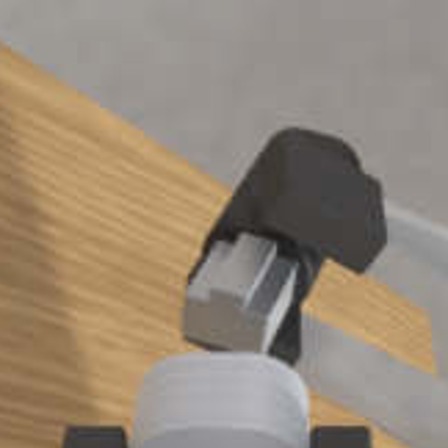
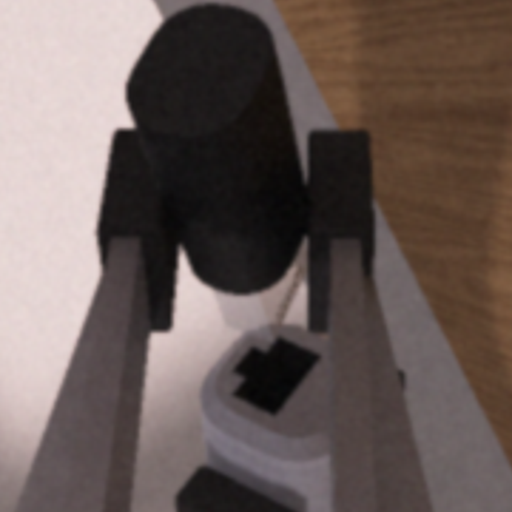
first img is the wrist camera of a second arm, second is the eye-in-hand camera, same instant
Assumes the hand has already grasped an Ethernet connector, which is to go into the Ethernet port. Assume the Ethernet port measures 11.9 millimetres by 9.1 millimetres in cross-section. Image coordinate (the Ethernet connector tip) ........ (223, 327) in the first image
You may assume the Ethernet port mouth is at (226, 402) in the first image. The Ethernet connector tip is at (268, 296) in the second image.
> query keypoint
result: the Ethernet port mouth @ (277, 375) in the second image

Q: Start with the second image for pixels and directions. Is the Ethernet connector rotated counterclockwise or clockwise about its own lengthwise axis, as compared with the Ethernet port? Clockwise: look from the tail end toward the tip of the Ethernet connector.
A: Counterclockwise
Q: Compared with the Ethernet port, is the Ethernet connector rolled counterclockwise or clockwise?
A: Counterclockwise
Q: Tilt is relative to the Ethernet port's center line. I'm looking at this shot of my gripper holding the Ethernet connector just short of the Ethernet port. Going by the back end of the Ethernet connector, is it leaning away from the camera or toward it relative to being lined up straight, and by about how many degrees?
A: Toward the camera, 14°
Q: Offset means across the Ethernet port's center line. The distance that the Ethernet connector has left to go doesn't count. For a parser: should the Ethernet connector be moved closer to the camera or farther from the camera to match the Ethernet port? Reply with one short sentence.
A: It should be moved closer to the camera.
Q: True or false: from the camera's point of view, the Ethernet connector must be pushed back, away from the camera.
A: False
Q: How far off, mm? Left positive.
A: 1 mm
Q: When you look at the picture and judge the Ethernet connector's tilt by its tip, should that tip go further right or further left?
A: The tip should go further left.
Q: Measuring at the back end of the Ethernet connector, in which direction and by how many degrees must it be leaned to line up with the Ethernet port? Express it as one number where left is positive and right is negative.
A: -7°
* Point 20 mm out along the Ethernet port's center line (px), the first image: (231, 310)
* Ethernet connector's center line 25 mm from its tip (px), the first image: (274, 235)
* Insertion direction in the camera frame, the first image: [-0.01, 0.70, -0.71]
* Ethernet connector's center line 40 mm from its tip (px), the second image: (211, 108)
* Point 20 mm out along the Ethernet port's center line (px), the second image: (273, 271)
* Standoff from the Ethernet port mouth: 14 mm
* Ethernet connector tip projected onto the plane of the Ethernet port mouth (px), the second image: (271, 366)
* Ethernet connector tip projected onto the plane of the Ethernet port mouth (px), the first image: (219, 393)
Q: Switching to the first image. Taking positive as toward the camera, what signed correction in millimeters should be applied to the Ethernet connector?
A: -1 mm
